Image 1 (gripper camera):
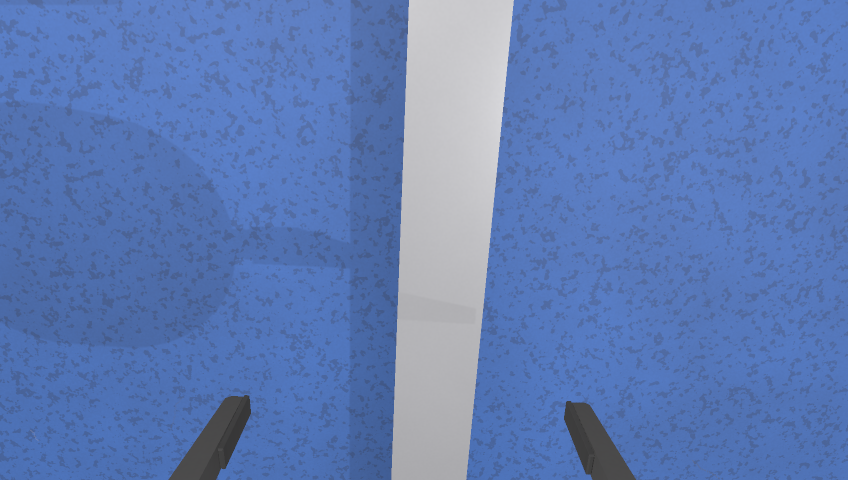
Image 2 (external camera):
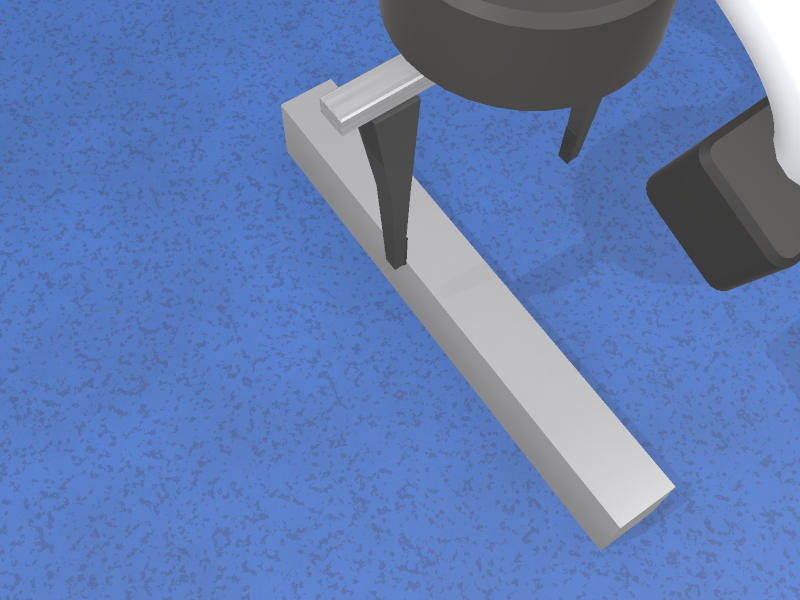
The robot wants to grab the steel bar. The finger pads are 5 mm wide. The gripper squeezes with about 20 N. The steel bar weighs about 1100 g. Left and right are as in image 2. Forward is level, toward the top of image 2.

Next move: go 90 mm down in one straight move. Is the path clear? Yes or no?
No
